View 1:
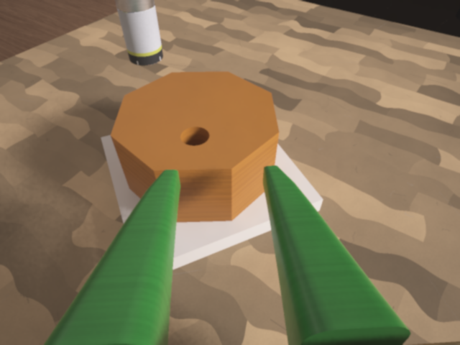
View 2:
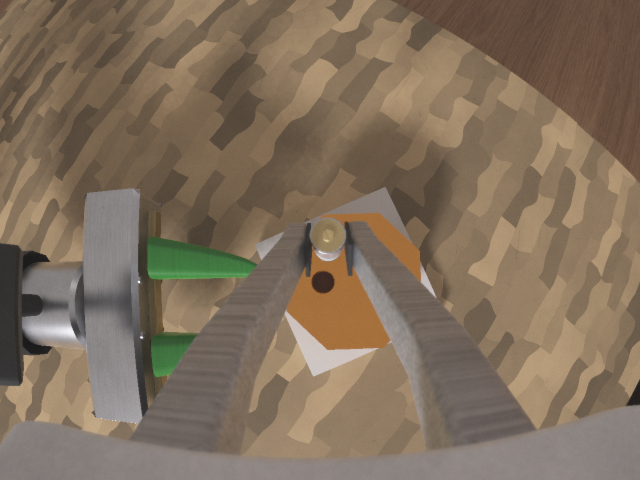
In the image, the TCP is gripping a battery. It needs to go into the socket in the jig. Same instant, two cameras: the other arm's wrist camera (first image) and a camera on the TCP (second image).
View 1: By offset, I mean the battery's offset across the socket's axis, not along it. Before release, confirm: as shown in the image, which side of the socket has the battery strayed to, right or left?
Left
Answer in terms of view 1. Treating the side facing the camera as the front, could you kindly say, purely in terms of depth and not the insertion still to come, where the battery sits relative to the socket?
Behind it
